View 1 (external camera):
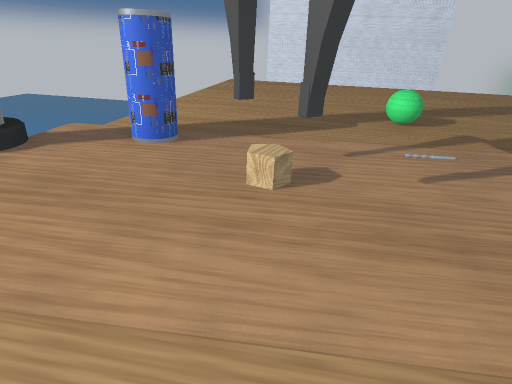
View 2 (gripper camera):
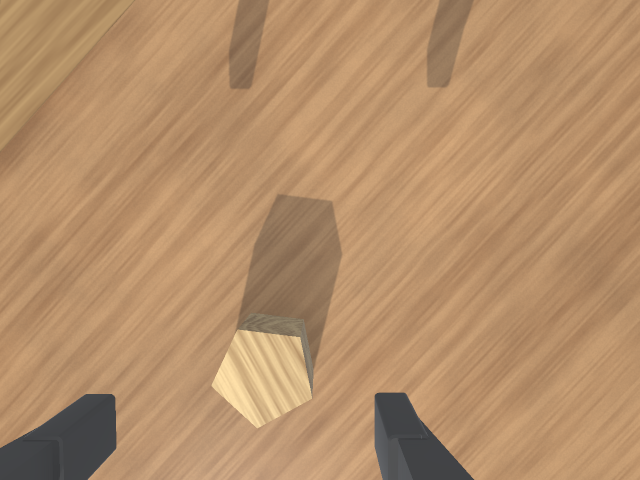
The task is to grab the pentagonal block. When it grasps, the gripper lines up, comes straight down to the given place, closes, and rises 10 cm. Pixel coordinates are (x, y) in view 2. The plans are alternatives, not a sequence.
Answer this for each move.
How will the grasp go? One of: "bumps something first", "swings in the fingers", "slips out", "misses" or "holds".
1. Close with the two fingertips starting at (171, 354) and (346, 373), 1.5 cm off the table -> holds
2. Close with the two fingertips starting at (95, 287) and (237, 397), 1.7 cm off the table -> bumps something first
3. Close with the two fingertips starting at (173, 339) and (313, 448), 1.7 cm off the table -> holds
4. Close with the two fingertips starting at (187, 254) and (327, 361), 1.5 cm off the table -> slips out
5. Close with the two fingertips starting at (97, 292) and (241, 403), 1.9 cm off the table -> bumps something first
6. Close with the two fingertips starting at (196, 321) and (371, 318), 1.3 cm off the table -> holds
